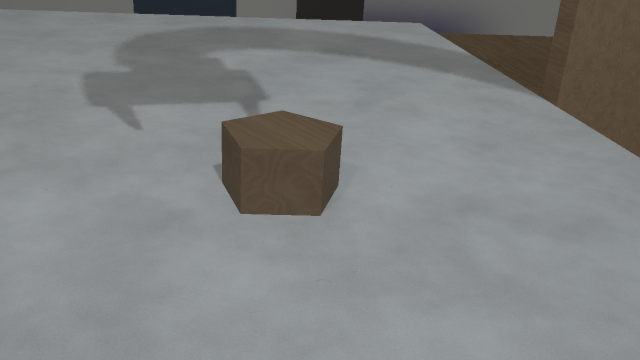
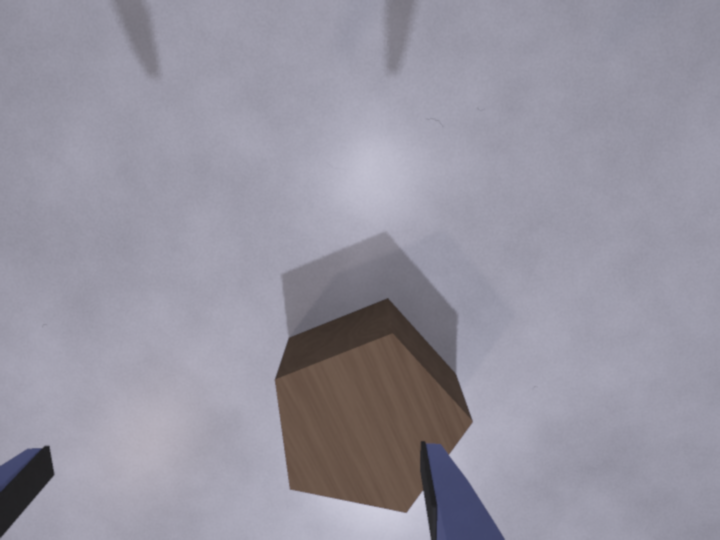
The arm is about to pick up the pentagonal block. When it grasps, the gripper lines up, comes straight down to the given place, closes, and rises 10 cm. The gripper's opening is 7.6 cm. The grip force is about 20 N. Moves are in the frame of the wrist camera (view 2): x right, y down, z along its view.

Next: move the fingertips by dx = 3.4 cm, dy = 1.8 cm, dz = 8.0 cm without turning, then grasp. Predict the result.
The fingers miss it, and close on air.

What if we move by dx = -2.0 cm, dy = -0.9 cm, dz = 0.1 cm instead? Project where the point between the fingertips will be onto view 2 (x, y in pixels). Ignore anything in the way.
[140, 413]

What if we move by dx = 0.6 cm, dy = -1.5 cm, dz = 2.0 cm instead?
[278, 368]
